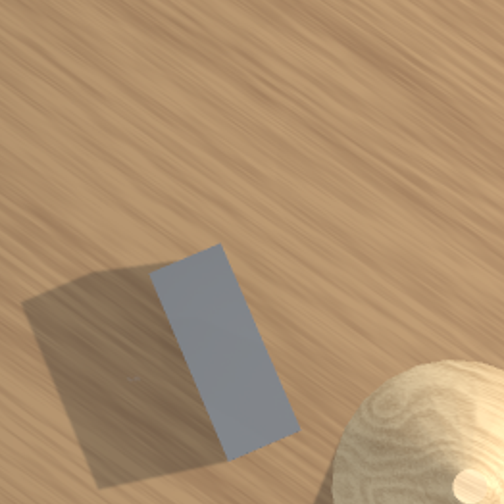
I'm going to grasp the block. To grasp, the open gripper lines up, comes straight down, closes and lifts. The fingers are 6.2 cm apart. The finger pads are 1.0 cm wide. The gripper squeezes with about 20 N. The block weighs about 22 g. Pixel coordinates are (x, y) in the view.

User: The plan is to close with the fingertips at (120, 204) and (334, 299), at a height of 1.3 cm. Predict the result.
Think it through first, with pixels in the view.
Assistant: Way in: clear.
The fingers overlap it by 1.0 cm from their tips.
They only catch its edge, so the first finger pushes it aside.
Answer: A finger catches its edge, and pushes it aside.
